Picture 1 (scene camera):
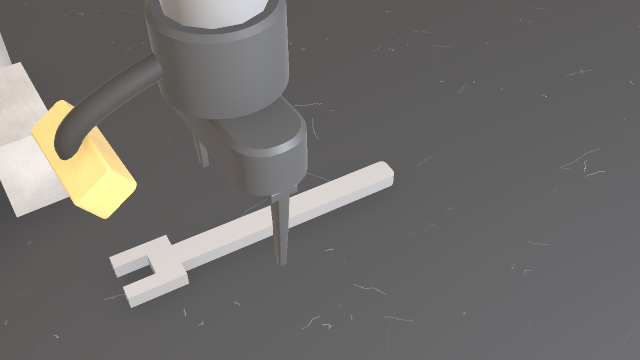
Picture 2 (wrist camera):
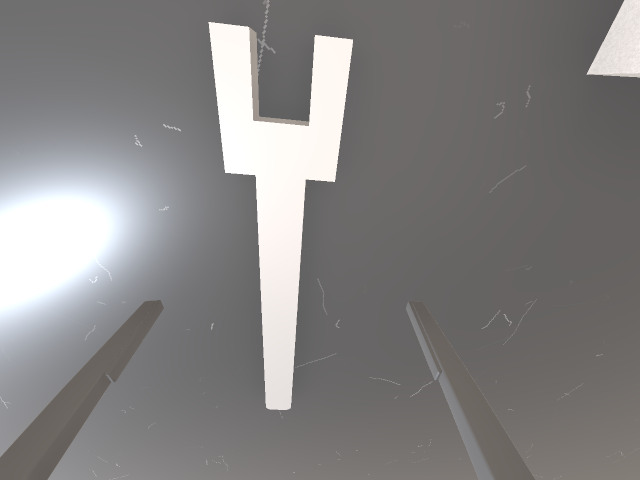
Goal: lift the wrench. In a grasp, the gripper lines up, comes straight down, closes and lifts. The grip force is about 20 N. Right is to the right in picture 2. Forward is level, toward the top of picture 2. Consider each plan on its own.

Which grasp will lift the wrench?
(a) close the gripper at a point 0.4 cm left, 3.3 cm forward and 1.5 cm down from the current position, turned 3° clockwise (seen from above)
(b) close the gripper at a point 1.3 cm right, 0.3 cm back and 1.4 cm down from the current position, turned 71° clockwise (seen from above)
(a)
